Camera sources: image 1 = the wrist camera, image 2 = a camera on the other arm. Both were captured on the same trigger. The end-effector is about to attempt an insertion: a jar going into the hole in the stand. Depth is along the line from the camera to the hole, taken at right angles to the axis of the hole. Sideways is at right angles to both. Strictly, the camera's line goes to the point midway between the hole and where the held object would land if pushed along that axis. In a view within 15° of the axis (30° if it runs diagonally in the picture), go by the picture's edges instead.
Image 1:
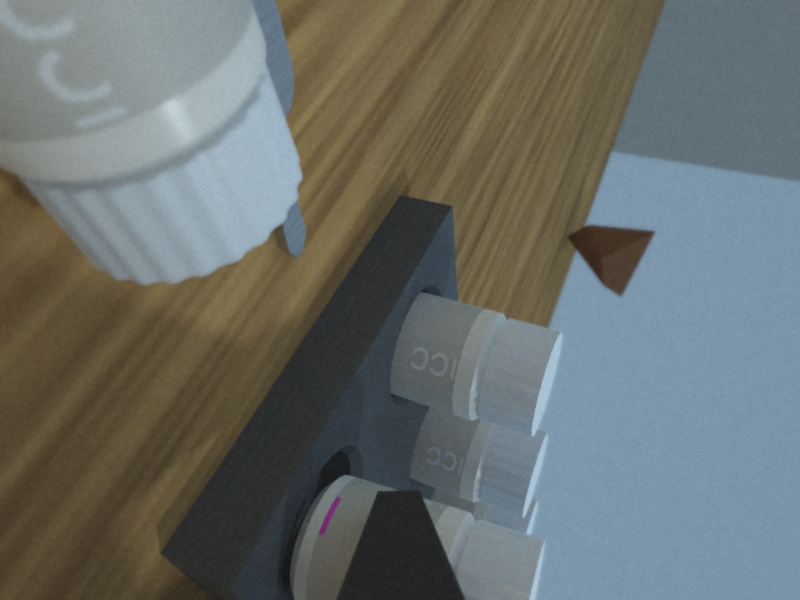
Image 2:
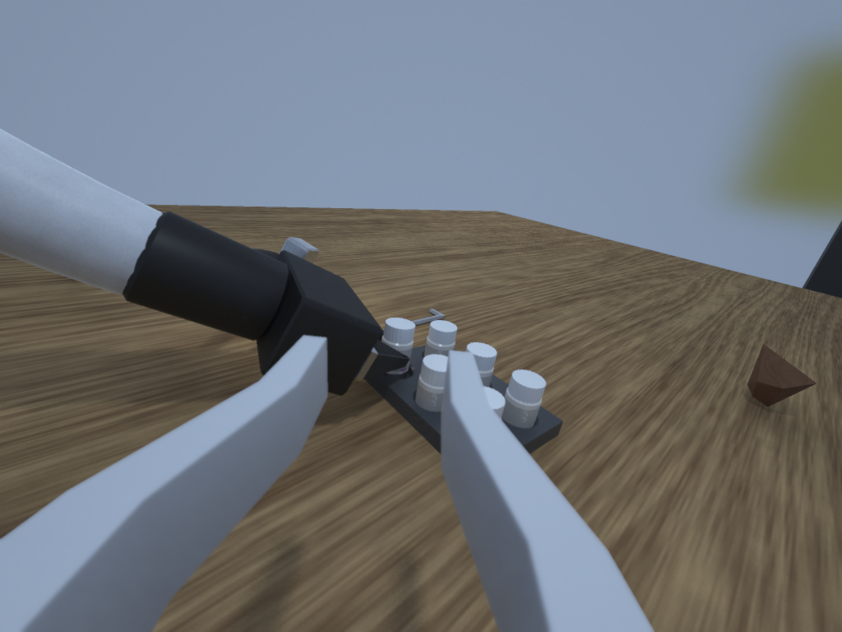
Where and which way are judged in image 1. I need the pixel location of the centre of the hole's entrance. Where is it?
(326, 520)

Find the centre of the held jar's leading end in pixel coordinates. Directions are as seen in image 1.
(319, 538)

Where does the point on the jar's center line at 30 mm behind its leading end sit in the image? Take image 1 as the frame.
(467, 590)

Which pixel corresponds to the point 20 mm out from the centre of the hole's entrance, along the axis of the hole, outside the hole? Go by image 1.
(418, 559)

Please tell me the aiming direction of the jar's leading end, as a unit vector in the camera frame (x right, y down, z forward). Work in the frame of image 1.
[-0.93, -0.18, 0.33]

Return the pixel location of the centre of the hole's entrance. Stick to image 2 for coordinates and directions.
(397, 368)

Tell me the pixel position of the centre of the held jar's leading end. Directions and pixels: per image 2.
(392, 368)

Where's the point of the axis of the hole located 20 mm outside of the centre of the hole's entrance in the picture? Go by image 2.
(400, 348)

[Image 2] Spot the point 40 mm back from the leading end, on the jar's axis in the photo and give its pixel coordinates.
(400, 324)

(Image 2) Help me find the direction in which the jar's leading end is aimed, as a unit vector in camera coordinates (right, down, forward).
[-0.17, 0.93, 0.34]

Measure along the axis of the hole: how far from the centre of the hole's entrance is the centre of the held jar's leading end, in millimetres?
1 mm

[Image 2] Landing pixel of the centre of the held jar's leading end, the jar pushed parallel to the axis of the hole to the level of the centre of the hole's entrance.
(392, 369)

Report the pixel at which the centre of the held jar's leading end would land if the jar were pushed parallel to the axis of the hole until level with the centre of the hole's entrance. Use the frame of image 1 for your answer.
(315, 536)

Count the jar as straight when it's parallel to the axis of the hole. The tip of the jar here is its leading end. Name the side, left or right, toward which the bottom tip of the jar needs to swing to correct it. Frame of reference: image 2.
right

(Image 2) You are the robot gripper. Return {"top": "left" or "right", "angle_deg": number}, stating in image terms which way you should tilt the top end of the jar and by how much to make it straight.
{"top": "left", "angle_deg": 2}

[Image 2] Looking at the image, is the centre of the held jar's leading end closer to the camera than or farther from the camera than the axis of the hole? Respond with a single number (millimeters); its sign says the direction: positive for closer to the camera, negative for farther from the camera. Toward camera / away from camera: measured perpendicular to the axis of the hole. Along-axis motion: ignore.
2

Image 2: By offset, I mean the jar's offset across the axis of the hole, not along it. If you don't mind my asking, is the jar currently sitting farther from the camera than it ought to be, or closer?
closer

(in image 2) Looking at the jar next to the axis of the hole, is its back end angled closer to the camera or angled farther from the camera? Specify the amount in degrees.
Farther, 4°

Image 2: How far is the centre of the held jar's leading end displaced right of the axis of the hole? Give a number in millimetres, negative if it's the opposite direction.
-4

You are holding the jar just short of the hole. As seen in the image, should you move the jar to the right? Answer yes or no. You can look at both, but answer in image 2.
Yes
